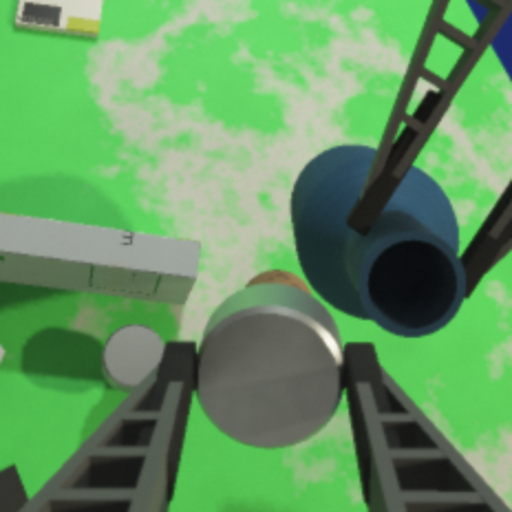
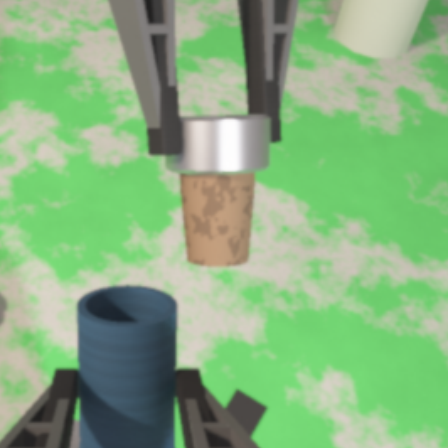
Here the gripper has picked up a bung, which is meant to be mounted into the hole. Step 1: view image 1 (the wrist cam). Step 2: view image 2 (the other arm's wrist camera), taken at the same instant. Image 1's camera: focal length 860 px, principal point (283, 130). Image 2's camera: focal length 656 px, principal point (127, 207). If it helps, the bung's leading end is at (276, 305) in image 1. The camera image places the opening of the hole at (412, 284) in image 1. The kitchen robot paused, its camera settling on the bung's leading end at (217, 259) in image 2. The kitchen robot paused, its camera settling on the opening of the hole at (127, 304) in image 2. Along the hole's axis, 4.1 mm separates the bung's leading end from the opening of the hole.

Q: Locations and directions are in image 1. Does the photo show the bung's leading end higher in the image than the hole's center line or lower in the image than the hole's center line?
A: Lower

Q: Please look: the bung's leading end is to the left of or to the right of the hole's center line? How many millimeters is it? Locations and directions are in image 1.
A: Left, 29.3 mm

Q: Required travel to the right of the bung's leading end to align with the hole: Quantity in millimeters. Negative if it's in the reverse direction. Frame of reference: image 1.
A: 29.3

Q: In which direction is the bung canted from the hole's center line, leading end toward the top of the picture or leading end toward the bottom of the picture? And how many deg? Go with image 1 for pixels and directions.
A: Up, 7°

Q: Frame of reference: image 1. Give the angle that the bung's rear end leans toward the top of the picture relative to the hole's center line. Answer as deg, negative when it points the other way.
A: -7

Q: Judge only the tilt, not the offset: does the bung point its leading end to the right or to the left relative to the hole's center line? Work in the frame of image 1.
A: Right

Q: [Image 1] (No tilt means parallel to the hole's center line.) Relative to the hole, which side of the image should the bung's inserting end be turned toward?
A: Left
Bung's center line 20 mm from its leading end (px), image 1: (272, 342)
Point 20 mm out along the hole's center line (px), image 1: (429, 306)
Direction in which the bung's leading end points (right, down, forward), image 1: [0.03, -0.15, 0.99]
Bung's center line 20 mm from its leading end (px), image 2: (217, 181)
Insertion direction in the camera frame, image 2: [0.00, 0.96, 0.27]
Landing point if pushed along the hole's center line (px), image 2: (216, 274)
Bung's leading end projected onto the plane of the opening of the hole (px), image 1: (276, 300)
